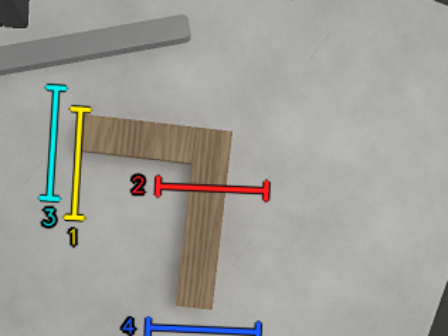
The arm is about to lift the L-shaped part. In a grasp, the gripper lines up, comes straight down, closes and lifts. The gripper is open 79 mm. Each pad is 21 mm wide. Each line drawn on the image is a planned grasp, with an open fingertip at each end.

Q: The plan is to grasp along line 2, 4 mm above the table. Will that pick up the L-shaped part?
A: Yes
